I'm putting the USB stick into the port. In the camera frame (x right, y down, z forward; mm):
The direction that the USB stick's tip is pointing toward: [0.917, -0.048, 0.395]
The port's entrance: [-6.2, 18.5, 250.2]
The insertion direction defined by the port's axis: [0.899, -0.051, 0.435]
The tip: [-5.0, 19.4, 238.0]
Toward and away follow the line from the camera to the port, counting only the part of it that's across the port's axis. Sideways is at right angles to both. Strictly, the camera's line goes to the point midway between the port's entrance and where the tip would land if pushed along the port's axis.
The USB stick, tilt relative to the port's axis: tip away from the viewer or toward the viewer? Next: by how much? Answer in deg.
toward, 3°

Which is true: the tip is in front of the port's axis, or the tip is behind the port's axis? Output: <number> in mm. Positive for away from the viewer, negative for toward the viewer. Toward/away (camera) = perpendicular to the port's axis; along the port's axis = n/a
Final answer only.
-11

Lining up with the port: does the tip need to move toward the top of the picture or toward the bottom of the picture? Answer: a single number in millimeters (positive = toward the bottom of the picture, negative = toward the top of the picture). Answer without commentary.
-2

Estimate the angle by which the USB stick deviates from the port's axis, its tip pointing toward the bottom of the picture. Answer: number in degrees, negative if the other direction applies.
0
